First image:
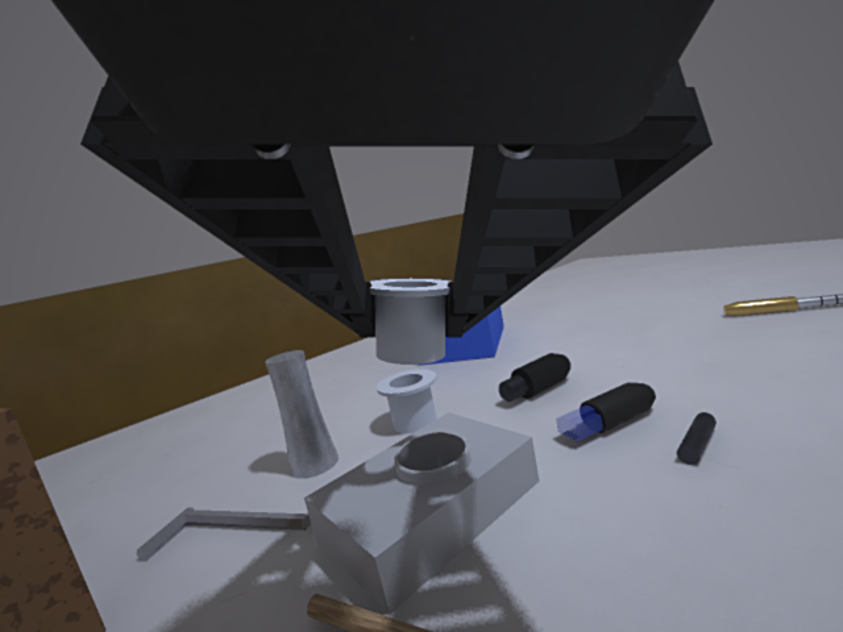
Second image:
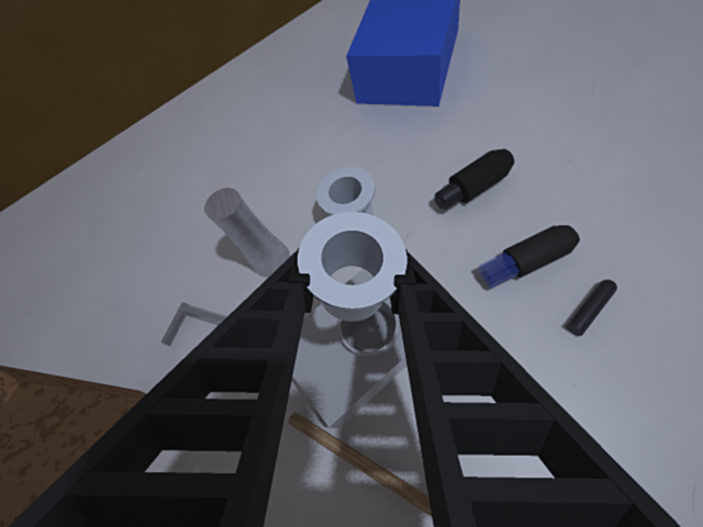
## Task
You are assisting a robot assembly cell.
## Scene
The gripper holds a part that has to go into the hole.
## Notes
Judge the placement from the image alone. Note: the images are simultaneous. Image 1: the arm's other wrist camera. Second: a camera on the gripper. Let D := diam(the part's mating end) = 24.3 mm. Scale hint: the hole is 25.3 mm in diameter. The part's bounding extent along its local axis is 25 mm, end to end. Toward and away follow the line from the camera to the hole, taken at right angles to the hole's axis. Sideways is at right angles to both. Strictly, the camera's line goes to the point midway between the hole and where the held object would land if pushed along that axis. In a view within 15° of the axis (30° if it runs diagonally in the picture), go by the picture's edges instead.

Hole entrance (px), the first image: [431, 450]
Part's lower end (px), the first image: [410, 354]
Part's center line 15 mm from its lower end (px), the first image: [410, 312]
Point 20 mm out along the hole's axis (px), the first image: [420, 400]
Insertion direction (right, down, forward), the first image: [0.20, 0.96, 0.20]
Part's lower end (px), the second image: [351, 289]
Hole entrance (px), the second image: [367, 323]
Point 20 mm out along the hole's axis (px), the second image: [360, 309]
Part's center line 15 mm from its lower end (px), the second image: [352, 271]
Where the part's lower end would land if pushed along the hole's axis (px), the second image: [367, 320]
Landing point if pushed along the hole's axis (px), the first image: [431, 448]

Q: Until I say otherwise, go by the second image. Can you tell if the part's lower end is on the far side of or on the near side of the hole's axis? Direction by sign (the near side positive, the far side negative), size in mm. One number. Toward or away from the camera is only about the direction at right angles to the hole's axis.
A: -2

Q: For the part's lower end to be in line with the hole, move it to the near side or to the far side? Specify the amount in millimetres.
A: 2 mm to the near side

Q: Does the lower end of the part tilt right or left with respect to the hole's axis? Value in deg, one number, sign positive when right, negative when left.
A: -10.6

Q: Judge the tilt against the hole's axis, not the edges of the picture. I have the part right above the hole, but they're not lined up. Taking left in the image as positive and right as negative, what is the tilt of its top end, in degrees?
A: -10.6°
